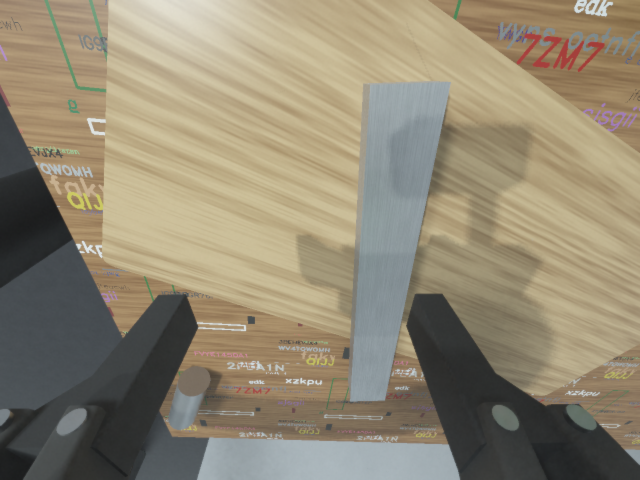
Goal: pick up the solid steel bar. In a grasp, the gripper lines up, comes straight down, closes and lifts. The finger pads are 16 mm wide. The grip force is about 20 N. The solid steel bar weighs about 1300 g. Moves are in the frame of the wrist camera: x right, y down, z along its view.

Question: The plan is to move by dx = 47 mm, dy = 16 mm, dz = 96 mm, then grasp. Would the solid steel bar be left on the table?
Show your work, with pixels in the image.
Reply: Open fingertips: (325, 296) and (429, 295)
Their height above the table: 12 mm
Way in: clear.
The fingers overlap it by 8 mm from their tips.
Width at the pads: 33 mm
Once gripped, the pads press on it head-on.
Weight: about 1300 g
Center of mass: (377, 295), 1 mm horizontally from the middle of where it's gripped
The pads can hold that.
Answer: No

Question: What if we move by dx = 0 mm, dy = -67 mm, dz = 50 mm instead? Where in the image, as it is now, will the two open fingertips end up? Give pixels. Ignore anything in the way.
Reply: (238, 160) and (377, 160)

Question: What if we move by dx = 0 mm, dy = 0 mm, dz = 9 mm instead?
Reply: (204, 305) and (402, 304)
